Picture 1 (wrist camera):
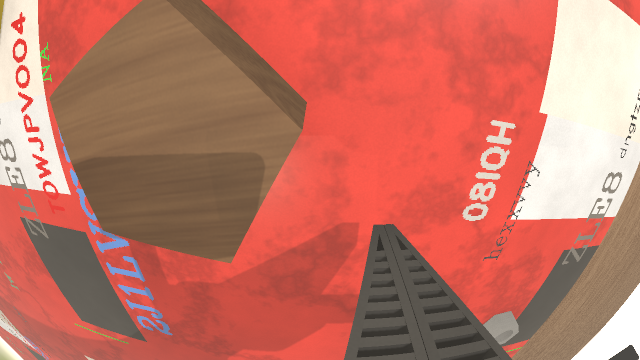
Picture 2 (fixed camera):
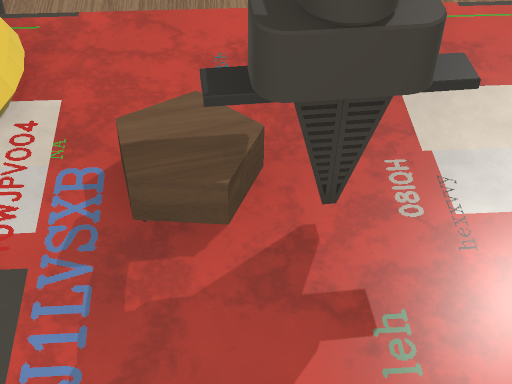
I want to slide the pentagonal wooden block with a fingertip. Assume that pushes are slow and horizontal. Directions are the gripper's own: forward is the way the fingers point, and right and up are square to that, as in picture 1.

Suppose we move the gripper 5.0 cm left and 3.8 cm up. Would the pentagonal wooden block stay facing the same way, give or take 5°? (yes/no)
no

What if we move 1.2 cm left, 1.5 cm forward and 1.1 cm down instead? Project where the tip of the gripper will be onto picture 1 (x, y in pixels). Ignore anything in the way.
(344, 234)
